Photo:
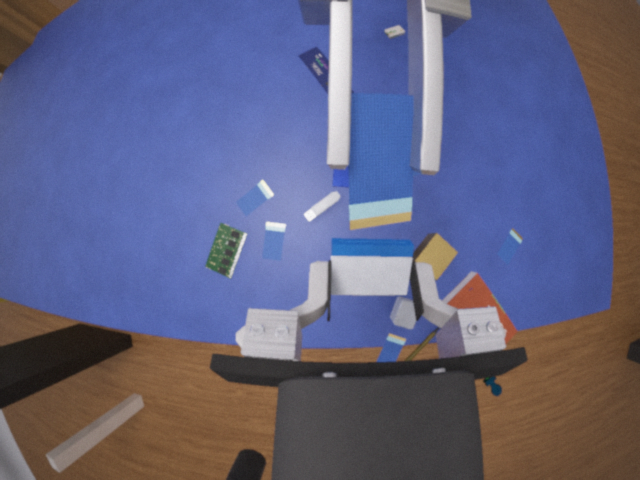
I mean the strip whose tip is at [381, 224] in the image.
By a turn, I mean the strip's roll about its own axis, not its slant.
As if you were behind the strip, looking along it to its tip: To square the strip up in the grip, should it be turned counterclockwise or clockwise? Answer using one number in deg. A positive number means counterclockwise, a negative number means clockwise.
-17
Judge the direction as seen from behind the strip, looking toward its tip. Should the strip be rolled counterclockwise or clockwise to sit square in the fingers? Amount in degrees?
clockwise, 17 degrees
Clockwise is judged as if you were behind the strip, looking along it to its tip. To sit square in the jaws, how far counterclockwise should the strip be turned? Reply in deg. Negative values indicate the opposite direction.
-17
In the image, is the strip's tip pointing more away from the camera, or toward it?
away
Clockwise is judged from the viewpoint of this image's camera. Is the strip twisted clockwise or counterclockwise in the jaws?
counterclockwise
